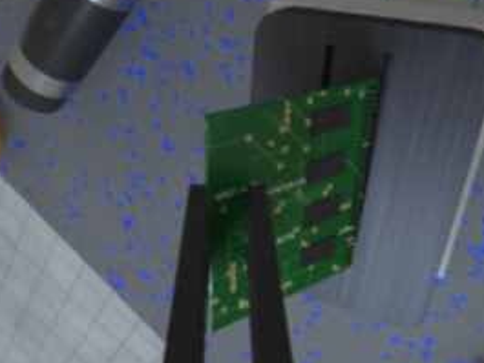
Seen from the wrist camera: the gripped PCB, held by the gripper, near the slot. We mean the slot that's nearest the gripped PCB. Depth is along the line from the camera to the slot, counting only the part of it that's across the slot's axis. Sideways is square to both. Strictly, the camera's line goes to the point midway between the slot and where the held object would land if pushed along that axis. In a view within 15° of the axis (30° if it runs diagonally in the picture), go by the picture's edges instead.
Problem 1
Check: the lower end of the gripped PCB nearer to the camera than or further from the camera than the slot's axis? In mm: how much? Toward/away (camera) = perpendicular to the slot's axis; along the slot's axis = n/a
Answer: 5.6 mm further
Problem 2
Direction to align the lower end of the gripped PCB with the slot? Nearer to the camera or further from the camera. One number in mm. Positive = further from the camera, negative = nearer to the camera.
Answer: -5.6
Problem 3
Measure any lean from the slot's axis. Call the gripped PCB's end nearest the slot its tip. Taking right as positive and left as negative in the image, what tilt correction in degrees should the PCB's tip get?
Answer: -27.3°
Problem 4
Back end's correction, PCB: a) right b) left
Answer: a
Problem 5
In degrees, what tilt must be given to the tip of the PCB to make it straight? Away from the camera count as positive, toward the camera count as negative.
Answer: +11.1°
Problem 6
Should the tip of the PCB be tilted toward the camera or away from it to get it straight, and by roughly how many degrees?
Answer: Away from the camera, 11.1°
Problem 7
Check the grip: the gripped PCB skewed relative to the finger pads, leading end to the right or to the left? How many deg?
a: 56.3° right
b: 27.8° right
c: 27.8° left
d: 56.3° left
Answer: a
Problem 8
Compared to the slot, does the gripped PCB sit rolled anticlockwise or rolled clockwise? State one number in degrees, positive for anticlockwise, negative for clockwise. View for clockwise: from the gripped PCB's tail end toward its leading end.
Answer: 2.9
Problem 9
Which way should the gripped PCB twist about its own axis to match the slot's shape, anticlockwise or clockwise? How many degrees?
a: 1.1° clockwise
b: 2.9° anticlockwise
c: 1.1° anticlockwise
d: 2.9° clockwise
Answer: d
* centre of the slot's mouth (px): (369, 158)
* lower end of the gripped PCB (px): (361, 180)
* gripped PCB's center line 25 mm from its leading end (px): (298, 203)
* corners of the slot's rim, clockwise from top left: (385, 56), (392, 57), (355, 242), (349, 240)
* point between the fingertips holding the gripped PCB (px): (227, 223)
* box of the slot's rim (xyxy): [349, 56, 392, 242]
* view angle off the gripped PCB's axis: 46.1°
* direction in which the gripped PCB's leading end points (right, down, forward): [0.83, -0.25, 0.50]
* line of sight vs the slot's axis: 25.3°
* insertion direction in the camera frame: [0.46, -0.39, 0.80]
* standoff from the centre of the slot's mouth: 4.3 mm
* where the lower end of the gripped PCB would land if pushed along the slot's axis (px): (365, 174)
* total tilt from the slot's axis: 29.4°
